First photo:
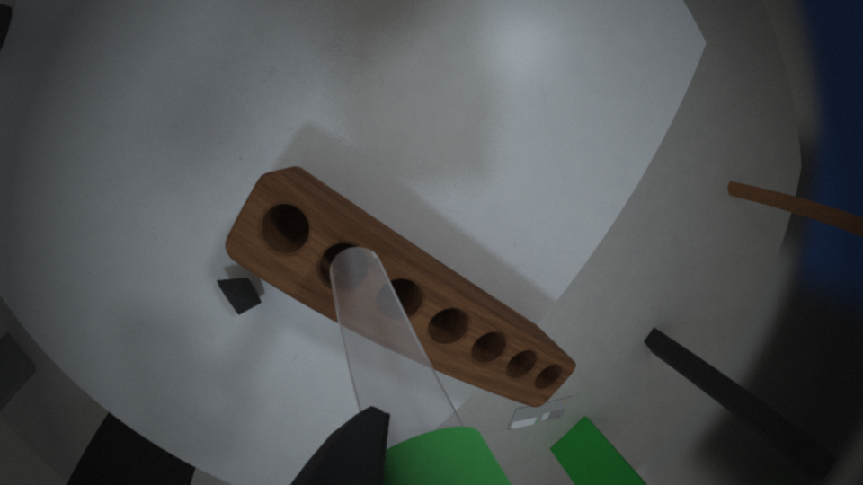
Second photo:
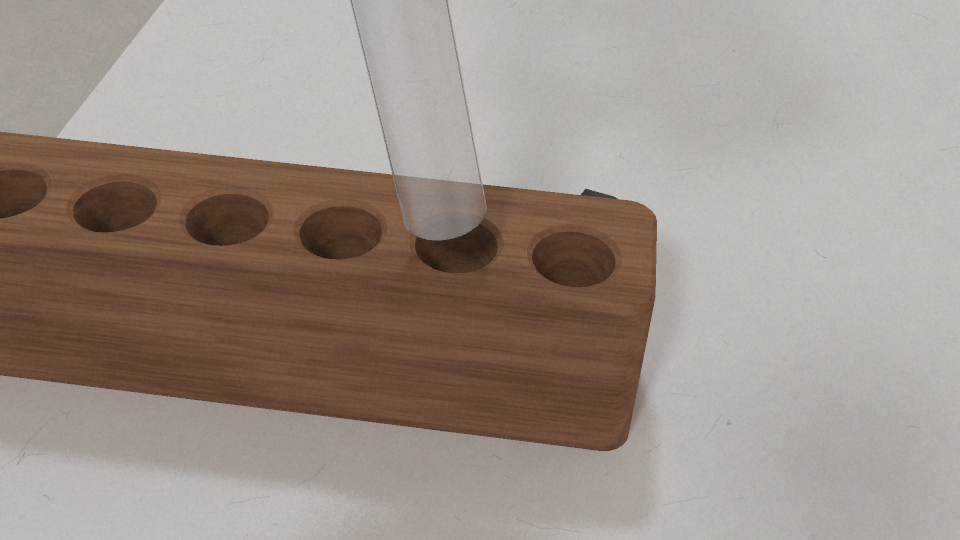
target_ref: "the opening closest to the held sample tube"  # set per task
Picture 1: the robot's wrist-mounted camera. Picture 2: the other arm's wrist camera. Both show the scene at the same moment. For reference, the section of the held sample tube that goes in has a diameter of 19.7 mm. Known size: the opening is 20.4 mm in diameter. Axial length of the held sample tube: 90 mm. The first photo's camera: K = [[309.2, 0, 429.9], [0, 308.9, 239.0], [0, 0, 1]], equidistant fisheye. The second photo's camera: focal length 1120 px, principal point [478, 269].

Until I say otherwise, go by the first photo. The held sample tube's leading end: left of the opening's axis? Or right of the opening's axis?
right

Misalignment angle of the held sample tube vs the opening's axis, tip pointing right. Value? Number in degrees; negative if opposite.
-8

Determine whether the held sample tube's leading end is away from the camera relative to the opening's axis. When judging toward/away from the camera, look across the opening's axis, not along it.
no

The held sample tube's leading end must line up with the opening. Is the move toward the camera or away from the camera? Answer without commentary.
away

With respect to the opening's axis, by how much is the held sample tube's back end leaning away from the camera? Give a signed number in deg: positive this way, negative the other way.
+9

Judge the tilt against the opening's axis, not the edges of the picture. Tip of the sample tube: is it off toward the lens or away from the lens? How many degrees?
Toward the lens, 9°
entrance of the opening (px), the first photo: [343, 267]
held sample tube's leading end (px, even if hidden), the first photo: [355, 269]
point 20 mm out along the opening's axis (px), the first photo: [342, 288]
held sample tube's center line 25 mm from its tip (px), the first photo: [368, 310]
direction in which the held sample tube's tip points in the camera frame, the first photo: [-0.36, -0.41, 0.84]
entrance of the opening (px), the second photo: [456, 241]
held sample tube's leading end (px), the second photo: [446, 217]
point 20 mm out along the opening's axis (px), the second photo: [458, 176]
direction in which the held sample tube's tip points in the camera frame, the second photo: [0.16, 0.78, 0.60]
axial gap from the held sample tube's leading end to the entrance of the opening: 12.0 mm
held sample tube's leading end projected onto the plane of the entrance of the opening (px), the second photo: [445, 255]
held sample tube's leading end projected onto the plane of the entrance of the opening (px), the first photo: [355, 259]

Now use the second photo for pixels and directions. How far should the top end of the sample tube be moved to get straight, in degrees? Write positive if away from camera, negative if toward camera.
-5°

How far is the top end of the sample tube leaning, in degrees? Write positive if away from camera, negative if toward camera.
+5°

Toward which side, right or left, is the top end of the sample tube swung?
left
